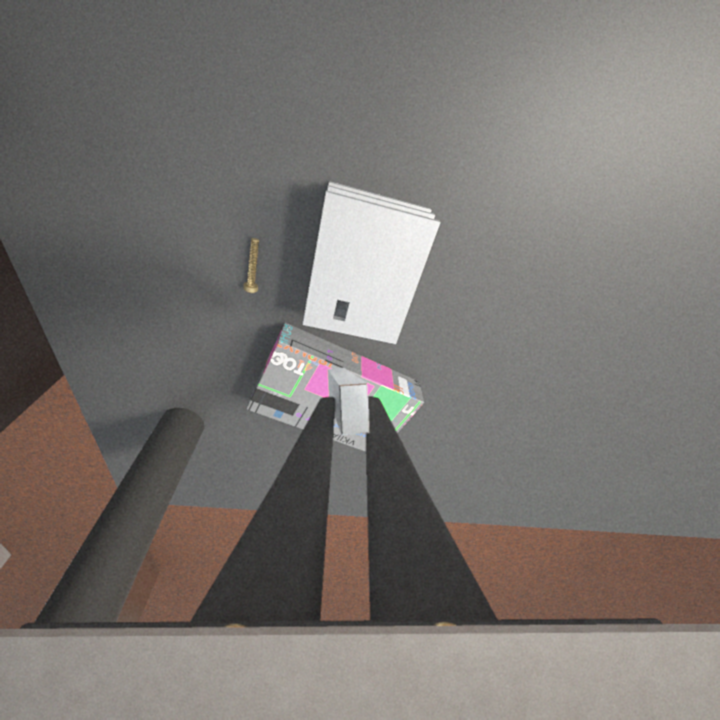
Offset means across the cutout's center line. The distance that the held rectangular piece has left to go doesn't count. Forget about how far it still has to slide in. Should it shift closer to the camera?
No
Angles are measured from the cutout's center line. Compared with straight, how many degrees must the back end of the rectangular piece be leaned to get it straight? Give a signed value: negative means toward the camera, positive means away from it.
+34°
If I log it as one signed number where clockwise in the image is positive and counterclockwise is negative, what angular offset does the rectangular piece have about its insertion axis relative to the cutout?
-14°
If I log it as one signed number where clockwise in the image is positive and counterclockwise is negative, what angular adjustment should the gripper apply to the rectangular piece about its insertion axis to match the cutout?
14°
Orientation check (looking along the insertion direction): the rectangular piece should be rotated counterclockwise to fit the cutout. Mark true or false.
False
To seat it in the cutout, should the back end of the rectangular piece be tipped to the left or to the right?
left
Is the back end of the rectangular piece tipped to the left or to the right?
right
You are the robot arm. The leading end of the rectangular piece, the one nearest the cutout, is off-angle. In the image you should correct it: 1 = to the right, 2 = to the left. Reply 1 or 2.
1
